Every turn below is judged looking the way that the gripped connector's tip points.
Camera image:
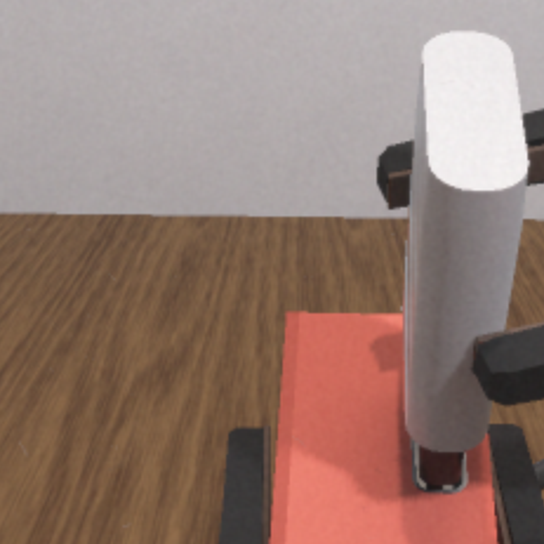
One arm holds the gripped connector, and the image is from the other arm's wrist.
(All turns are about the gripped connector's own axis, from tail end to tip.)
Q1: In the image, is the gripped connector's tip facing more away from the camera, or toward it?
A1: away
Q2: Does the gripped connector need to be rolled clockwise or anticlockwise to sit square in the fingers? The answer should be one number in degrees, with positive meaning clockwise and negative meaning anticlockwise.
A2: -18
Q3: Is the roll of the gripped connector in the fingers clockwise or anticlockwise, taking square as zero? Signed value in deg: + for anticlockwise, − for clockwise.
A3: -18
